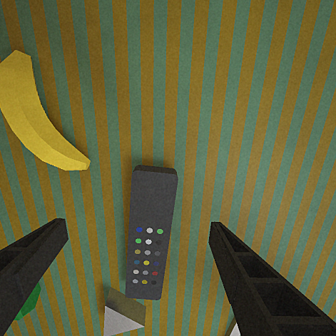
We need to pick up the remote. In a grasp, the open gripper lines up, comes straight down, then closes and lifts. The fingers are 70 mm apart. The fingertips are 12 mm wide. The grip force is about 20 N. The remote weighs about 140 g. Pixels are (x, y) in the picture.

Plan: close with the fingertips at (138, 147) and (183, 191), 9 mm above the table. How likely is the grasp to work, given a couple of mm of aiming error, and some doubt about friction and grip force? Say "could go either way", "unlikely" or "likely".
unlikely
